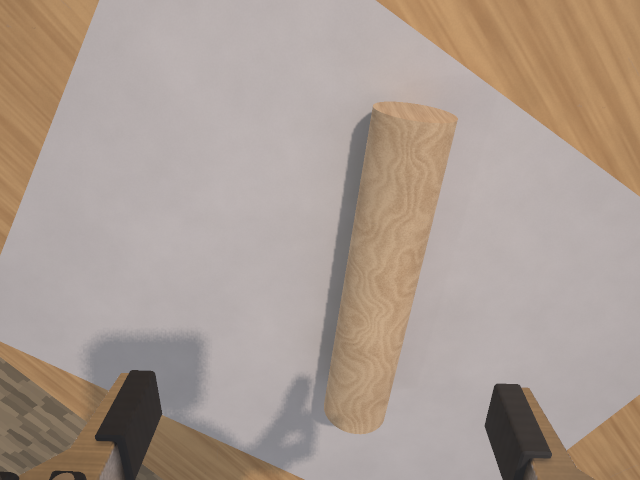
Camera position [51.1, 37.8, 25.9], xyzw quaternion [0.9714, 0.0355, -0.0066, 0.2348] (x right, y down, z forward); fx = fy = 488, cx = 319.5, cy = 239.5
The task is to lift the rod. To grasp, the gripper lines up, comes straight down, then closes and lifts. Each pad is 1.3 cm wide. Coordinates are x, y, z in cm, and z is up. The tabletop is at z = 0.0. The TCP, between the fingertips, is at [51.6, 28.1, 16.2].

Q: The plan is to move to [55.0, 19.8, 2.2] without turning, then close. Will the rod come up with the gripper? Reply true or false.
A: true

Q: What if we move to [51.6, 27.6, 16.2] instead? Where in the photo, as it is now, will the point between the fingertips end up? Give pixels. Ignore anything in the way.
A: [321, 412]

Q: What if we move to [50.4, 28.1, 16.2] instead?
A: [280, 395]

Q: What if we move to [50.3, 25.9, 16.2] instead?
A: [275, 452]

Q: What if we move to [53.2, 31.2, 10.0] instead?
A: [379, 204]

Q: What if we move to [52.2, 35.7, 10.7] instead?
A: [366, 71]

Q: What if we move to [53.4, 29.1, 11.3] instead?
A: [381, 275]

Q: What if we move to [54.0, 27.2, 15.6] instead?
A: [405, 412]

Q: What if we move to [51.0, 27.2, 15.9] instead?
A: [299, 413]
